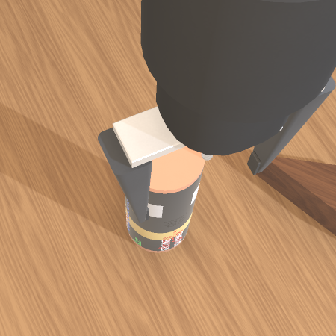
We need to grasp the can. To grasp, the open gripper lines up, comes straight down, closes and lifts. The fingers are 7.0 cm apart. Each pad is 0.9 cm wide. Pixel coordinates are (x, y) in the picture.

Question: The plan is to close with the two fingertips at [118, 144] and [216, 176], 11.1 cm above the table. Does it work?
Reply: Yes.
